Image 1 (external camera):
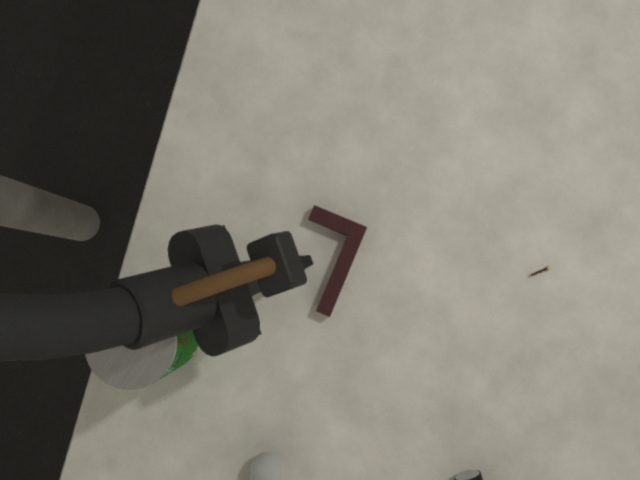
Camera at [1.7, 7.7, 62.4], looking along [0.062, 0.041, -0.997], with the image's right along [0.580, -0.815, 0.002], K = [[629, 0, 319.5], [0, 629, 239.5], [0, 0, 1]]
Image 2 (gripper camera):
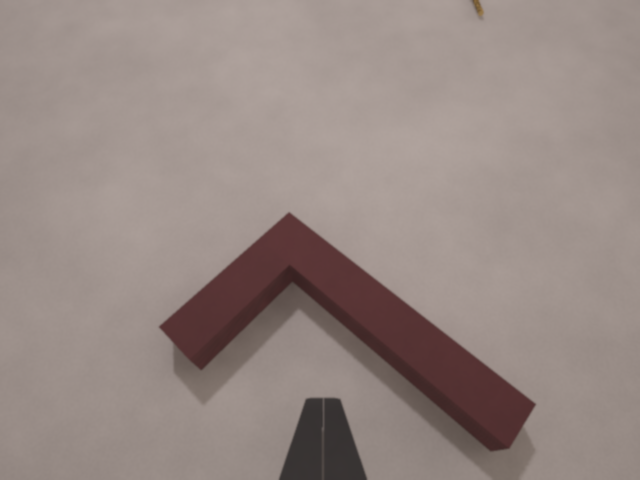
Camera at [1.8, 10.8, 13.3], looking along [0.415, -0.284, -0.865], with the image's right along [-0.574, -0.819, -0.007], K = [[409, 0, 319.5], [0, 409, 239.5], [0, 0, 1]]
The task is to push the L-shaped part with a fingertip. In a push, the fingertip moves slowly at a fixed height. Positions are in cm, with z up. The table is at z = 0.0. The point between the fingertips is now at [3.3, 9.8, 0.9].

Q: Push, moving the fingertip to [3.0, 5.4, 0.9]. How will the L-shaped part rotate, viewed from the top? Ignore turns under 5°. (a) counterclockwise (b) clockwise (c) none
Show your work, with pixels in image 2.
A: The push goes from [323, 404] to [442, 328].
In image 2, it goes mostly right.
The center of mass is at [333, 314].
The push's line passes below the center of mass.
Pushing right, below the center of mass, turns it counterclockwise.
Answer: a

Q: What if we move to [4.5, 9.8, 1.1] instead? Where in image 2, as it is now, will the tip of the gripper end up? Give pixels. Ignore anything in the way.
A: [300, 368]
